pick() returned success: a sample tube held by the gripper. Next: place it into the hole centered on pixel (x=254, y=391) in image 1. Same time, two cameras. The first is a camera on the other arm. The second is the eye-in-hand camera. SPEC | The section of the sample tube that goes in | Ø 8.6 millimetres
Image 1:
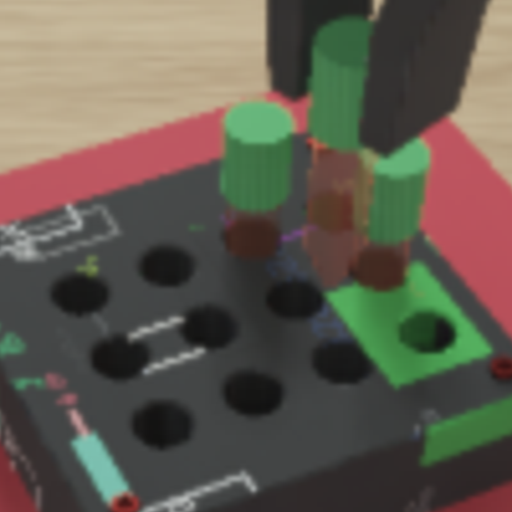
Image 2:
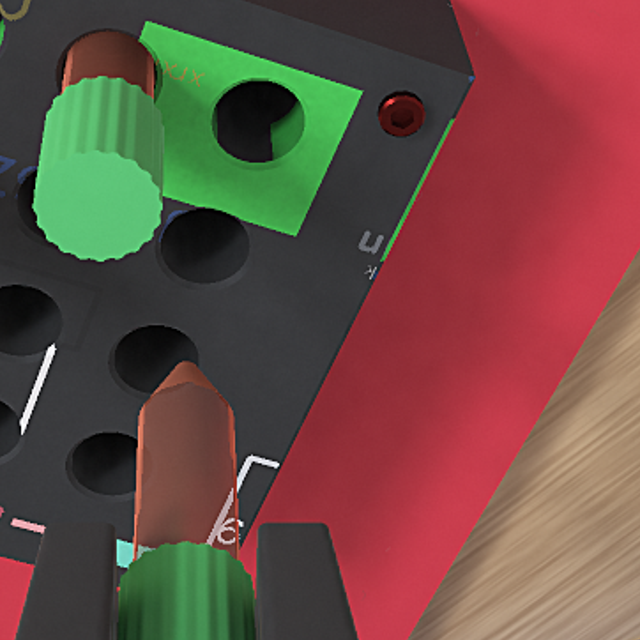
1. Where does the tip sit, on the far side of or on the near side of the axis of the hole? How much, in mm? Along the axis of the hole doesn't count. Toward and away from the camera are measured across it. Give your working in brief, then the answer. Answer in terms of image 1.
Image 1: tip at (330, 282), hole at (254, 391)
Image 2: tip at (186, 370), hole at (156, 363)
Let g be the gap along the axis, d the offset away from image 1's camera, and s the offset to the right in image 1
s ≈ 9.8 mm
In image 1 it looks 16.6 mm out along the axis: 0.68 g + 0.74 d - 0.02 s = 16.6
In image 2 it looks 0.6 mm out along the axis: 0.59 g - 0.61 d - 0.52 s = 0.6
Solving: g = 17.0 mm, d = 7.1 mm
Final answer: Far side, 7.1 mm
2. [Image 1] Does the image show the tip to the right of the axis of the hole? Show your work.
Tip at (330, 282), hole at (254, 391)
Gap along the axis ≈ 17.0 mm
Pushed straight in, it lands at (321, 363)
Its miss has a component of 65.0 px right
Scale that way ≈ 6.61 px/mm
Offset = 65.0 / 6.61 = 9.8 mm
Final answer: Yes
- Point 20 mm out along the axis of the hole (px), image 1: (260, 296)
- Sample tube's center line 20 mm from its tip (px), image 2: (186, 514)
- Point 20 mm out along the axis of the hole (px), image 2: (153, 487)
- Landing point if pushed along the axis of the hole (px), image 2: (186, 270)
